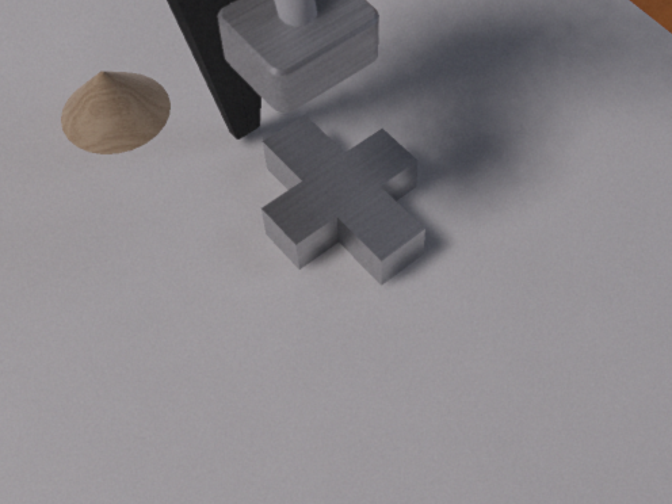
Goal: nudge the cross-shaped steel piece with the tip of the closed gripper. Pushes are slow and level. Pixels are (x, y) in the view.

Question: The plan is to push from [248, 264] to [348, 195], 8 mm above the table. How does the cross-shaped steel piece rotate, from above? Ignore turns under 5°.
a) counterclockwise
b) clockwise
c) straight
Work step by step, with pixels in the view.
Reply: In the view, it goes mostly right.
The center of mass is at [341, 197].
The push's line passes through the center of mass.
Pushing right, through the center of mass, slides it with almost no turn.
Answer: c
